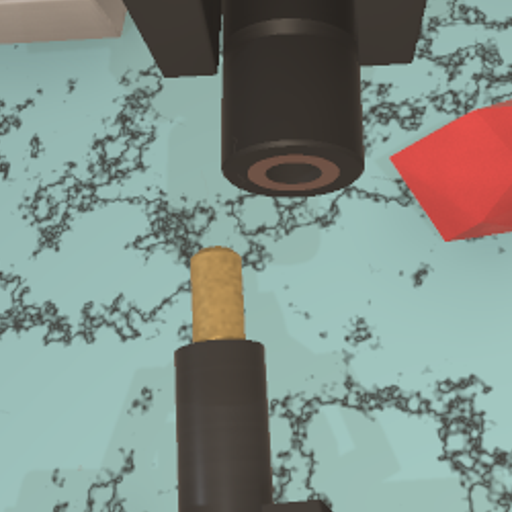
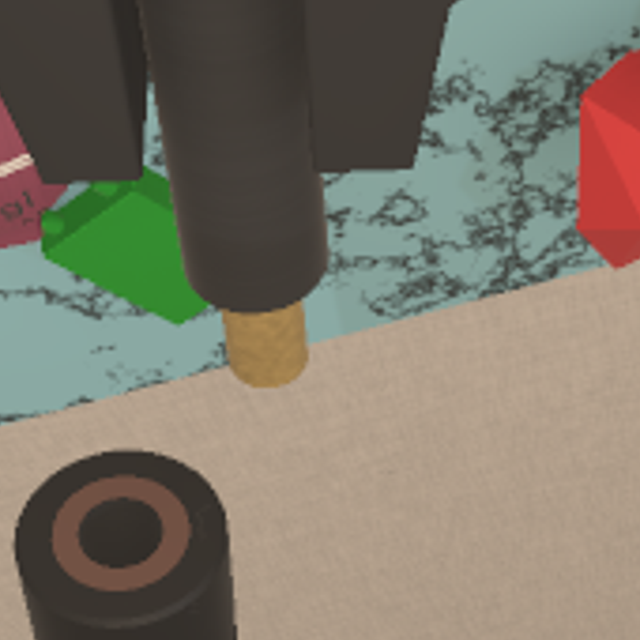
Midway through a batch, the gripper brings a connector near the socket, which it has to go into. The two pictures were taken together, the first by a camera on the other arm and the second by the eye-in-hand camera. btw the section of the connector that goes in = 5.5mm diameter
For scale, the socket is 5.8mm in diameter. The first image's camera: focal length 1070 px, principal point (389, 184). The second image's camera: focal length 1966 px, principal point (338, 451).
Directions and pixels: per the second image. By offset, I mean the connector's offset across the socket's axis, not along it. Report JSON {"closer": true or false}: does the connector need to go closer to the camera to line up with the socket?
{"closer": true}

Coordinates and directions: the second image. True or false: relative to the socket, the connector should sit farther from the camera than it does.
False
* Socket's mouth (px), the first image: (293, 173)
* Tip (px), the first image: (215, 252)
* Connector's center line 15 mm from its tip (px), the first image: (221, 388)
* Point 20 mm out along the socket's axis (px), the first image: (298, 369)
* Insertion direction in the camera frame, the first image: [-0.05, -0.93, 0.37]
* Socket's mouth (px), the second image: (120, 532)
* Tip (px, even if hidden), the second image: (269, 364)
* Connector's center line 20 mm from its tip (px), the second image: (243, 159)
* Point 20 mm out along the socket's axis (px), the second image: (89, 343)
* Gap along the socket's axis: 4.0 mm
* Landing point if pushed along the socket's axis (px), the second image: (271, 400)
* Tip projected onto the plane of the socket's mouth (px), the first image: (215, 217)

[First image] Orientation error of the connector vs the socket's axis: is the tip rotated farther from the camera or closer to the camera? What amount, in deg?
1° farther

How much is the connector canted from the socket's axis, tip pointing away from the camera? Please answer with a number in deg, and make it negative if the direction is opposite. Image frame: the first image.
1
